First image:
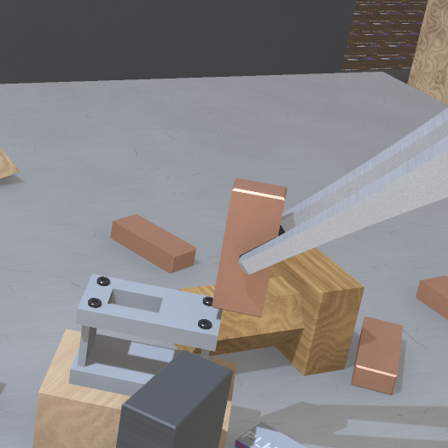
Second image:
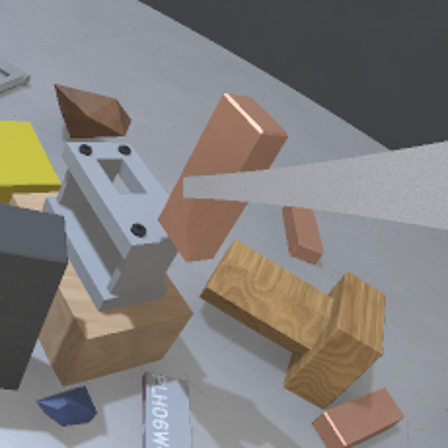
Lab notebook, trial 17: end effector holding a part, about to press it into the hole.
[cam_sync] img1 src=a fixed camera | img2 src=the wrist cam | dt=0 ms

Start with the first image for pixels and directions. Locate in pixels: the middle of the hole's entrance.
[135, 300]
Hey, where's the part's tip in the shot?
[238, 306]
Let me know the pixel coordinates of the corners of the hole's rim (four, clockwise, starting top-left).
[112, 288], [163, 298], [158, 313], [107, 303]
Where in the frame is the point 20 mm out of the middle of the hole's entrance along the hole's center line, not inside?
[141, 254]
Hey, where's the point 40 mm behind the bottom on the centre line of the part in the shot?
[255, 211]
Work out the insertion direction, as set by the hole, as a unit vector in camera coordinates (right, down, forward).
[-0.10, 0.90, 0.43]
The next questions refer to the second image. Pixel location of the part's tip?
[184, 240]
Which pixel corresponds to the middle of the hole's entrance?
[121, 175]
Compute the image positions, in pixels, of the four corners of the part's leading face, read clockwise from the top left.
[159, 222], [182, 221], [209, 258], [185, 262]
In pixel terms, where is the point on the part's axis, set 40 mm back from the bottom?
[241, 140]
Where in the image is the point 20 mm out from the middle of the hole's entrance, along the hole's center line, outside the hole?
[141, 131]
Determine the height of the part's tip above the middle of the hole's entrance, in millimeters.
6 mm
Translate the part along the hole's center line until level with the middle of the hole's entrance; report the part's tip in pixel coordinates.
[177, 252]
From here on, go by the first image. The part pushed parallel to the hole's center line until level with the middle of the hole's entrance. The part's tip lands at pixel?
[235, 319]
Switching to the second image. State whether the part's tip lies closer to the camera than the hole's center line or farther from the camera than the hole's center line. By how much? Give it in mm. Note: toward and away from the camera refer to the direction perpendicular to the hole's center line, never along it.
Closer, 26 mm
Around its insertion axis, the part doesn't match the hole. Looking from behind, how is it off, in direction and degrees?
Clockwise by 3°
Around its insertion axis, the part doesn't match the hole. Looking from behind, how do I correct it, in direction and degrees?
Counter-clockwise by 3°
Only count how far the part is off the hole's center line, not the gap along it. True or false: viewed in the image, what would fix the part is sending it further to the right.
False
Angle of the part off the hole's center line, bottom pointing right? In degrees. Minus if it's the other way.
1
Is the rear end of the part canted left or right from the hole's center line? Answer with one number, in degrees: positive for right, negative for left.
-1
